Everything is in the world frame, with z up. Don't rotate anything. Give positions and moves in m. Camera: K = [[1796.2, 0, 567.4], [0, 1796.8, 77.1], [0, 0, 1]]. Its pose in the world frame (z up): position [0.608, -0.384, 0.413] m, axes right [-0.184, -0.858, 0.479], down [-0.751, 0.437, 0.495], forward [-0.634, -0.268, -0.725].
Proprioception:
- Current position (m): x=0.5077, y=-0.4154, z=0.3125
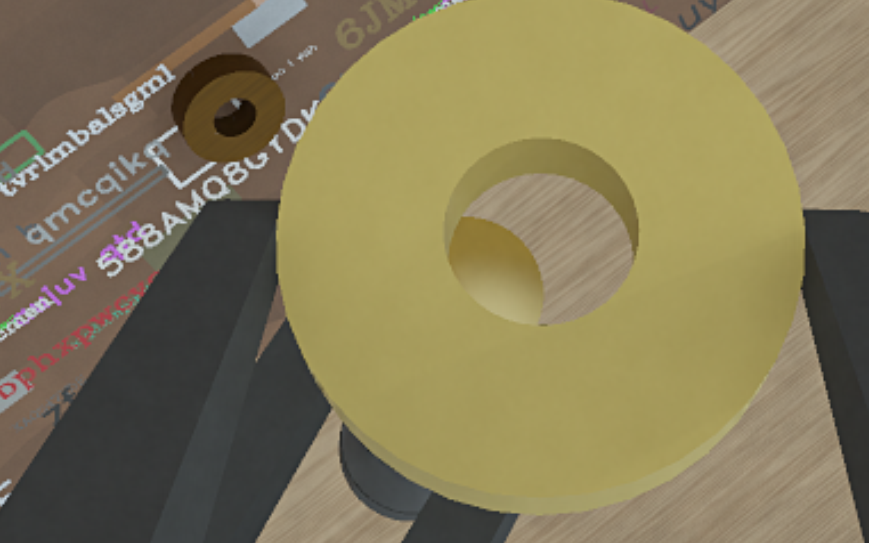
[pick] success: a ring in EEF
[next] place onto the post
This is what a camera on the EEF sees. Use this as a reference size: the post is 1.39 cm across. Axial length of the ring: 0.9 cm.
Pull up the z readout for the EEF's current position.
0.3125 m

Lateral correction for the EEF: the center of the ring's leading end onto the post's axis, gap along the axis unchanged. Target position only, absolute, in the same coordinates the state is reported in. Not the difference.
x=0.5096, y=-0.4115, z=0.3099
